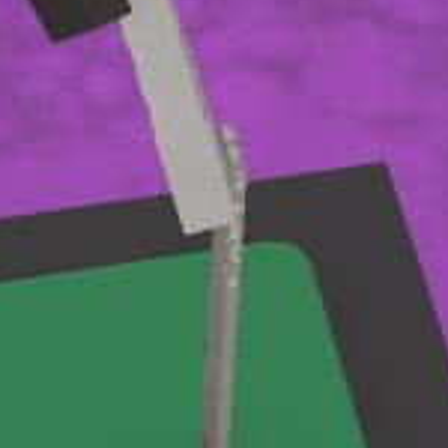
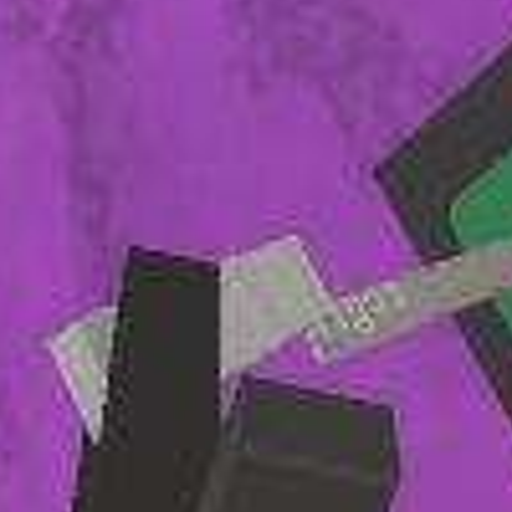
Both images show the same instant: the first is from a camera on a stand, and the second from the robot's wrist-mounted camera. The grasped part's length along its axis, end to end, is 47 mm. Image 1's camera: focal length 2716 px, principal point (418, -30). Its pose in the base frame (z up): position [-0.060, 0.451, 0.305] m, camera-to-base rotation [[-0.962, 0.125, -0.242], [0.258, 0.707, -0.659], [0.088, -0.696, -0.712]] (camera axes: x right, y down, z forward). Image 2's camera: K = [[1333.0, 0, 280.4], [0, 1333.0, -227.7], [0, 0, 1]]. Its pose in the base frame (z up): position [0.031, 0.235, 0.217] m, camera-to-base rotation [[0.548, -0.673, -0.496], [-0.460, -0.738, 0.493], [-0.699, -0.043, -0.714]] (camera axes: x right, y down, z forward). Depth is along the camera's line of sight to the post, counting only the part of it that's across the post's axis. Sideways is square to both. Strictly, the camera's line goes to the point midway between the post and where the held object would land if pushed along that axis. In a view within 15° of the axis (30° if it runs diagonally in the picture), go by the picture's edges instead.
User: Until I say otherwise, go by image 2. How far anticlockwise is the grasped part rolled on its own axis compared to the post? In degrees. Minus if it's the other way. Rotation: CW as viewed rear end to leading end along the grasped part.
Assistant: -2
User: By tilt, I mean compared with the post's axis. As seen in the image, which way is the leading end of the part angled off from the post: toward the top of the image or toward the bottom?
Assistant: top
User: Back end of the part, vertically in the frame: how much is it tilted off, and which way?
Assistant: 4°, down
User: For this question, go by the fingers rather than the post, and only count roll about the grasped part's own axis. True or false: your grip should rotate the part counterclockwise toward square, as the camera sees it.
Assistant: True
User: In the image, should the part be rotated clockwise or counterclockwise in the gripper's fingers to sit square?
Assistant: counterclockwise
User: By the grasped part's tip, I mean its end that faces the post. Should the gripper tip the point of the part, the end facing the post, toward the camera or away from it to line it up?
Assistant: Toward the camera
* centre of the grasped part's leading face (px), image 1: (203, 192)
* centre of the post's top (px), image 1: (232, 148)
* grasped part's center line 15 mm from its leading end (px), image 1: (173, 93)
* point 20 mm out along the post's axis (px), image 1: (240, 22)
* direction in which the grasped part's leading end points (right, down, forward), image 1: [0.16, 0.73, 0.66]
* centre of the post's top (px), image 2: (311, 339)
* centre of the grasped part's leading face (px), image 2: (301, 280)
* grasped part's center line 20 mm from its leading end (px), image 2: (222, 317)
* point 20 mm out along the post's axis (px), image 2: (203, 380)
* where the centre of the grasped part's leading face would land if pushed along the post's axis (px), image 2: (307, 278)
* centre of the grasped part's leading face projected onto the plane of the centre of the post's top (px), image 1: (203, 200)
